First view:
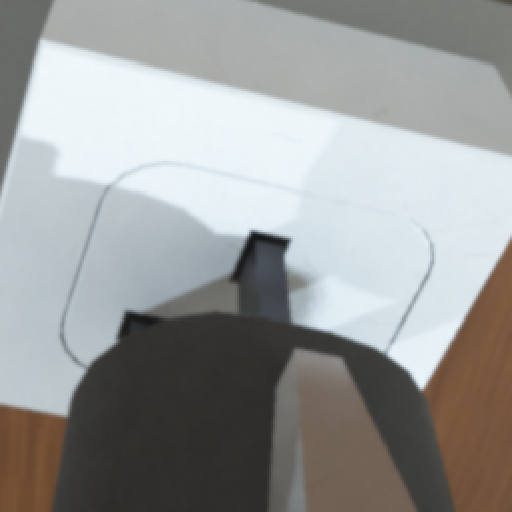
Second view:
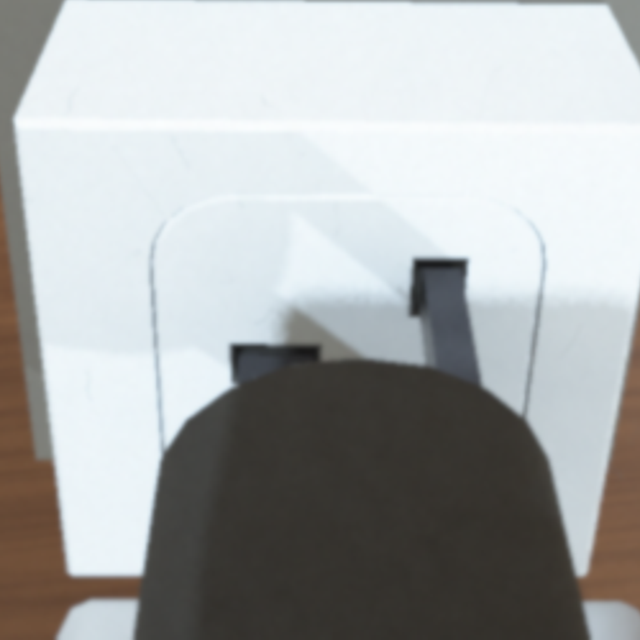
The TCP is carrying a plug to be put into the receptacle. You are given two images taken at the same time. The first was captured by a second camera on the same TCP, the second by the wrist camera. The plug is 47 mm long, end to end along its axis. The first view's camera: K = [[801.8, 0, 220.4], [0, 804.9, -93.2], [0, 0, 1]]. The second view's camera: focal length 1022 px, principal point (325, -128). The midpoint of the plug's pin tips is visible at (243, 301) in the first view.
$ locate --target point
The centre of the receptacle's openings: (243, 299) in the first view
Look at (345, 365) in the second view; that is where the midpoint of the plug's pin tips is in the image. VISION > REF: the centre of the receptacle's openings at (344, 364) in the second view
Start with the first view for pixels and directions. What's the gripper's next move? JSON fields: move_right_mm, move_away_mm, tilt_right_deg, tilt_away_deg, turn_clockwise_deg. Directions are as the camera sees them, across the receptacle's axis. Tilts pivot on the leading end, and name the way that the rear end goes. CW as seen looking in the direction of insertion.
{"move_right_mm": 0.0, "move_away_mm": -0.1, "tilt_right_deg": 0, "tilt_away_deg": 0, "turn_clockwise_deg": 0}
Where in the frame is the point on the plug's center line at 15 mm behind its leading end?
(247, 405)
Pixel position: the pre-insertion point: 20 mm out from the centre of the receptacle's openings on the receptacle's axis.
(249, 444)
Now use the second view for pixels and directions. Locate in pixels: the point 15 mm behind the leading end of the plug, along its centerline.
(350, 497)
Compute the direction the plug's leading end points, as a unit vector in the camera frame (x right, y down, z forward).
[-0.01, -0.39, 0.92]
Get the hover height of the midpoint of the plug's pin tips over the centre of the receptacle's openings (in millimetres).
0
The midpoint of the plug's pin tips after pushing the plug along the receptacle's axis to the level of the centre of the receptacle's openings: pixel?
(345, 363)
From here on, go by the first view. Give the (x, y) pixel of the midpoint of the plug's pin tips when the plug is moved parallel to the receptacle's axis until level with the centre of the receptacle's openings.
(243, 300)
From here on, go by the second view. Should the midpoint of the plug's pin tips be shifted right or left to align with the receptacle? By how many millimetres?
0 mm
